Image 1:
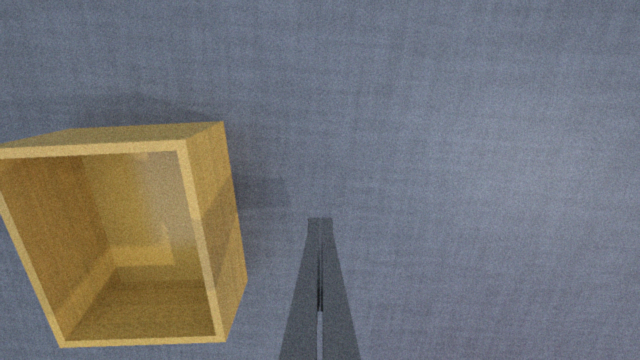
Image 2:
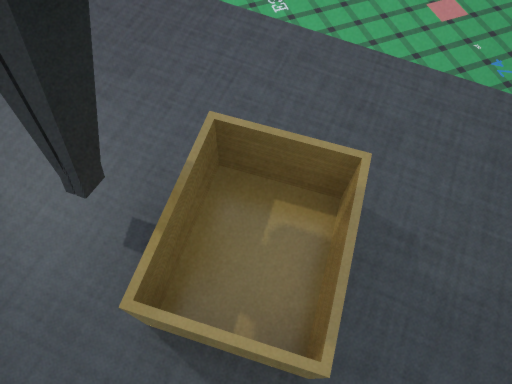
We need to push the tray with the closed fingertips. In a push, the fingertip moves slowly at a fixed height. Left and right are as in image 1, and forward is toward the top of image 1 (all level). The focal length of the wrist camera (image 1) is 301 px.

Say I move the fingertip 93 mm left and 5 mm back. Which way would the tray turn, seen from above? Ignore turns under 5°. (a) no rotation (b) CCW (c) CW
a

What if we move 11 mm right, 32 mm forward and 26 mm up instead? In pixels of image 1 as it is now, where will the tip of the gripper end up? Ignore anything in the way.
(349, 186)

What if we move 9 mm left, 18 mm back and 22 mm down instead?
(304, 239)
